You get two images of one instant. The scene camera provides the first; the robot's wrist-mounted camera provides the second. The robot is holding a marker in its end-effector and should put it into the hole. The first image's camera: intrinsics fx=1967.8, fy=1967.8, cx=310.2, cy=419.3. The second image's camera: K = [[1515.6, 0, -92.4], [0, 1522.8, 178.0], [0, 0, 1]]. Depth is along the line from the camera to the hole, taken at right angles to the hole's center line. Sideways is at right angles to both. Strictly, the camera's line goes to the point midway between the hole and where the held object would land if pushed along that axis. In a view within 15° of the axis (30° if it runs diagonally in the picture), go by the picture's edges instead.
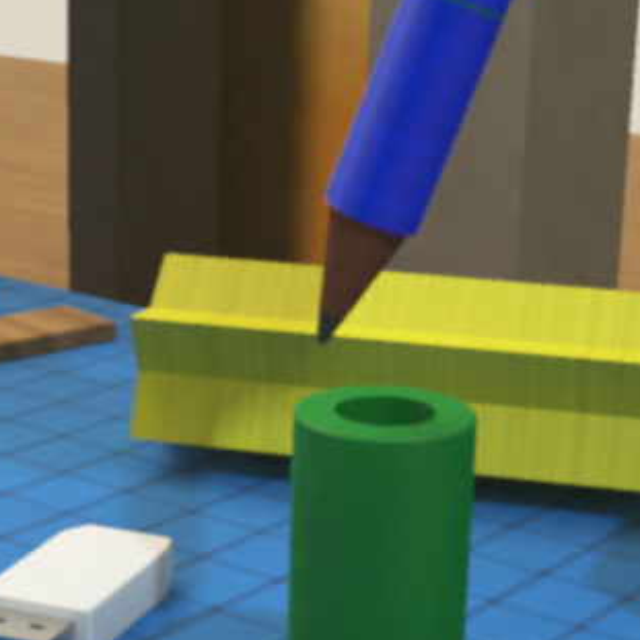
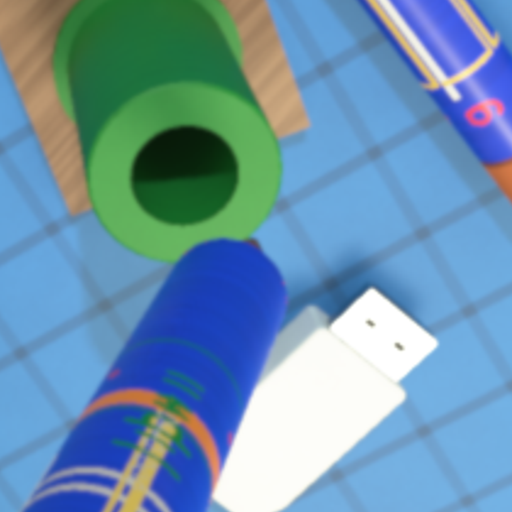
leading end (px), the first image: x=320, y=343
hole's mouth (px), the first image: x=385, y=410
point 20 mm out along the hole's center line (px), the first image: x=391, y=253
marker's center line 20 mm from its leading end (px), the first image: x=379, y=193
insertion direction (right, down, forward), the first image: [-0.03, 0.95, 0.30]
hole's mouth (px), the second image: x=184, y=176
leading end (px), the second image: x=253, y=243
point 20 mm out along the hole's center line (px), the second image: x=208, y=248
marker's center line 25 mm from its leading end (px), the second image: x=212, y=322
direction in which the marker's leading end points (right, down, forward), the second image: [0.36, -0.28, 0.89]
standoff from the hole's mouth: 7.9 mm
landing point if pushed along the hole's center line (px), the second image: x=241, y=215
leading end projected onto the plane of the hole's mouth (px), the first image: x=318, y=403

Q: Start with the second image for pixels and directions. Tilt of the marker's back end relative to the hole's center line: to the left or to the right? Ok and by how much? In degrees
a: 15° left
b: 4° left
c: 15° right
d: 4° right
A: a

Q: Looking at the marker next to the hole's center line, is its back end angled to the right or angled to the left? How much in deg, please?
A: 15° left

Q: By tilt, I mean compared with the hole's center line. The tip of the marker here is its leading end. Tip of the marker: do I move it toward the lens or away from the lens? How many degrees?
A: Toward the lens, 12°

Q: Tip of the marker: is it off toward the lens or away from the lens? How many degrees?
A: Away from the lens, 12°

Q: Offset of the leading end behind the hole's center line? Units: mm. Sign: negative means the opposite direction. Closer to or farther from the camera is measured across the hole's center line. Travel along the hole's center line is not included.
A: 7.2

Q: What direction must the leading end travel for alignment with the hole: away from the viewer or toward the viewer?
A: toward

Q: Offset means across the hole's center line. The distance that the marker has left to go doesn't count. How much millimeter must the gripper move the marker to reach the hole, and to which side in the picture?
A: 4.7 mm to the left

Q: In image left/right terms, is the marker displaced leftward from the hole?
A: No

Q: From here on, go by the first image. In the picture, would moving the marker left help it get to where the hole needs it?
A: No

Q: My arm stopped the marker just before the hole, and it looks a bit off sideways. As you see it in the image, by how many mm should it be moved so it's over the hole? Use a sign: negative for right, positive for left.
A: -8.3 mm

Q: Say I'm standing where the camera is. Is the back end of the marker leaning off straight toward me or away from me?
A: Away

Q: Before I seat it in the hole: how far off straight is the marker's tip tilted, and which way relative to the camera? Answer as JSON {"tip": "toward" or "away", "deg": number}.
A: {"tip": "toward", "deg": 2}

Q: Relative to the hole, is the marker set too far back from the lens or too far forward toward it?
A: Too far back from the lens, 2.0 mm.

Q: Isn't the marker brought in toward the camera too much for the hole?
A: No
